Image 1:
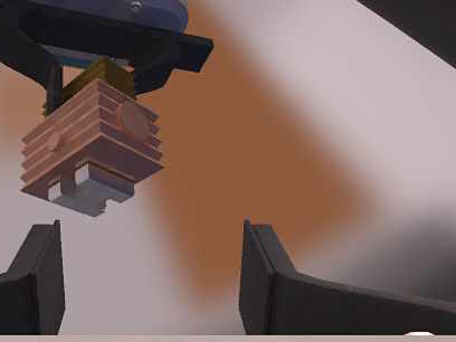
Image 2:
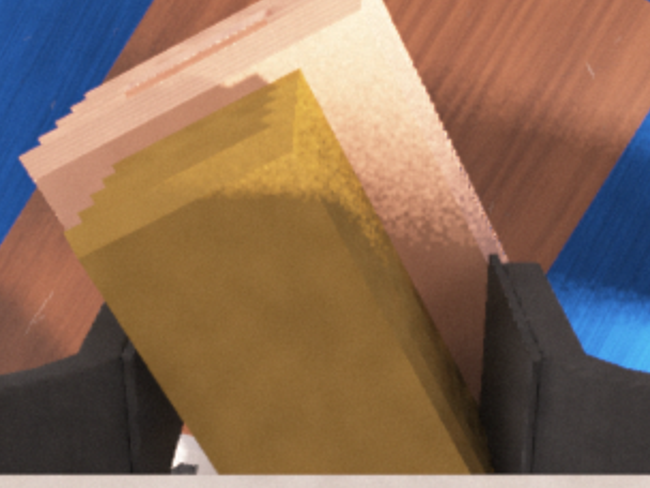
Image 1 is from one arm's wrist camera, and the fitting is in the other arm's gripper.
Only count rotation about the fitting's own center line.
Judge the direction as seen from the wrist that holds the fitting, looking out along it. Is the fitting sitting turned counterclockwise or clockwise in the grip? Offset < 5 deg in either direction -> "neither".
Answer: counterclockwise
